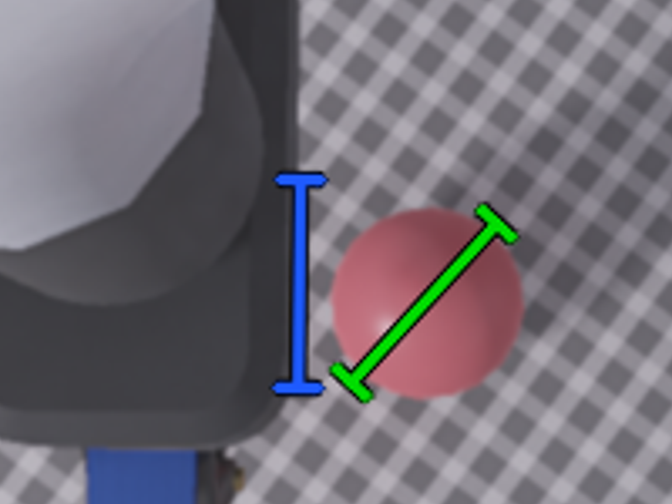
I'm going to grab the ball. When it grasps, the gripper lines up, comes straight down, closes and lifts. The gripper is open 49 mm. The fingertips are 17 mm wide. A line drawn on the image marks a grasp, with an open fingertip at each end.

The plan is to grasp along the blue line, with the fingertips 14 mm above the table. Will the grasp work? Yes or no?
No
